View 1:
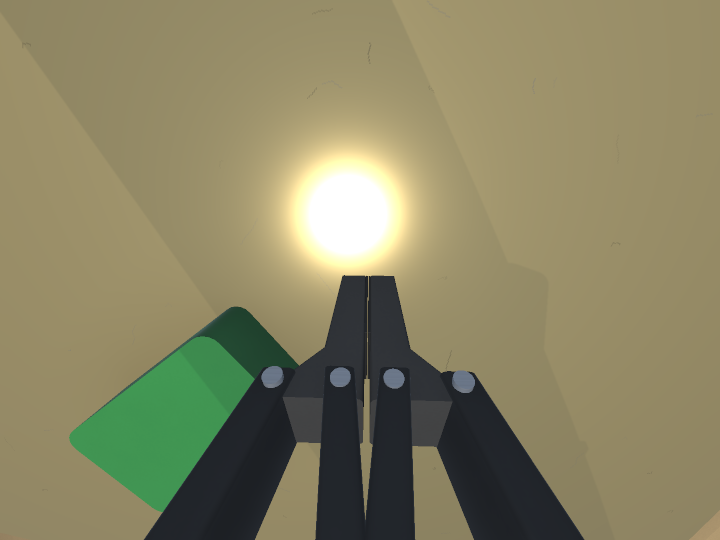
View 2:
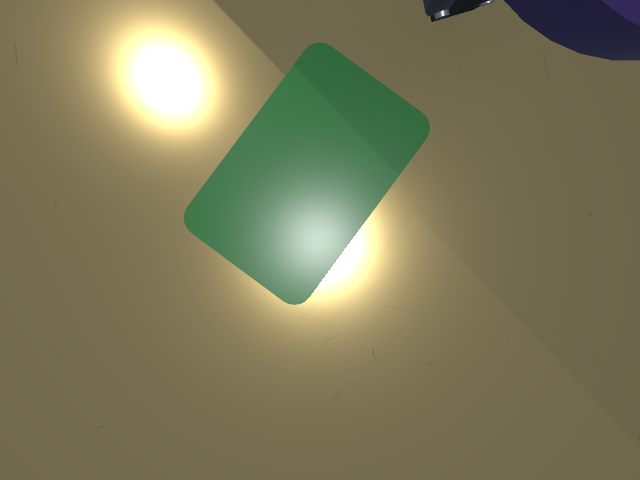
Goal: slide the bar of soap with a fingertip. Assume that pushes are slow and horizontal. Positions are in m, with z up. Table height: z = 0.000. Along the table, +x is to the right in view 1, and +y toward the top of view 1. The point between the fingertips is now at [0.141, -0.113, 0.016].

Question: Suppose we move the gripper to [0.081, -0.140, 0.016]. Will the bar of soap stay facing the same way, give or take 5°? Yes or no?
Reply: No

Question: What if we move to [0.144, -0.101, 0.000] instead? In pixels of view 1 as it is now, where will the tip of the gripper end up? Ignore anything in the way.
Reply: [374, 259]
